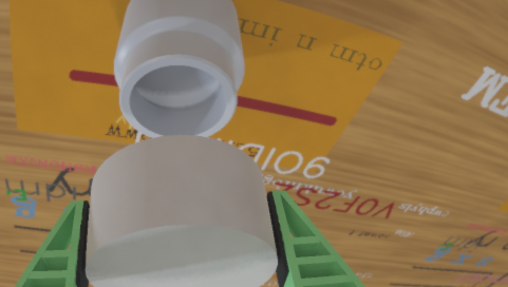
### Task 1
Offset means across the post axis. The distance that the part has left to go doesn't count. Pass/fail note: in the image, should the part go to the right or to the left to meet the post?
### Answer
To the left
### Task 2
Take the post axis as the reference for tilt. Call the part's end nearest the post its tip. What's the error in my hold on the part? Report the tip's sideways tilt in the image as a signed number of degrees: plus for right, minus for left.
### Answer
-3.0°
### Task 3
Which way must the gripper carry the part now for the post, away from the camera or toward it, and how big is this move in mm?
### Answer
Away from the camera, 6 mm.
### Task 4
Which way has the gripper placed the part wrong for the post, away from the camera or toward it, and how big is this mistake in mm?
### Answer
Toward the camera, 6 mm.
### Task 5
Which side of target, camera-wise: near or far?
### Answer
Near.
